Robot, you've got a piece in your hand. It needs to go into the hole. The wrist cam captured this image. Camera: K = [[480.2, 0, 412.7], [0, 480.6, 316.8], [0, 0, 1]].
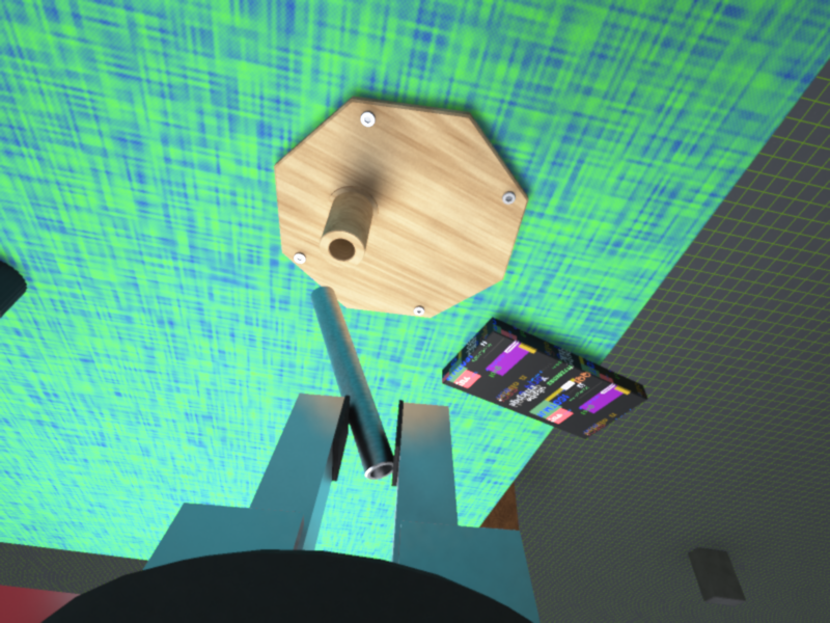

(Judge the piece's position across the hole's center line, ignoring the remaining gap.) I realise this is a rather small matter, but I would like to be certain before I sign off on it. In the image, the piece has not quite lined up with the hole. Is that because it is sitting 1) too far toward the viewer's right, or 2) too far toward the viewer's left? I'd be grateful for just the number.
2
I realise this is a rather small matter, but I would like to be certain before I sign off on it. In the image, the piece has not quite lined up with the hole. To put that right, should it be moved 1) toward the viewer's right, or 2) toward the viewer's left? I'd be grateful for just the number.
1
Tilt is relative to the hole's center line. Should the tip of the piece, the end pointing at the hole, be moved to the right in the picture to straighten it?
Yes
